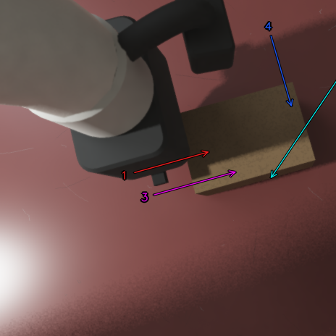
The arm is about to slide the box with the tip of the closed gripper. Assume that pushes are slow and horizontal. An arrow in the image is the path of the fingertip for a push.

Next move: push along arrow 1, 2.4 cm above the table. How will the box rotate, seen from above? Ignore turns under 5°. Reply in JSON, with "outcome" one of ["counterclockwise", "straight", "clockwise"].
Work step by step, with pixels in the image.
The push goes from (134, 172) to (208, 152).
In the image, it goes mostly right.
The center of mass is at (247, 141).
The push's line passes through the center of mass.
Pushing right, through the center of mass, slides it with almost no turn.
Answer: {"outcome": "straight"}
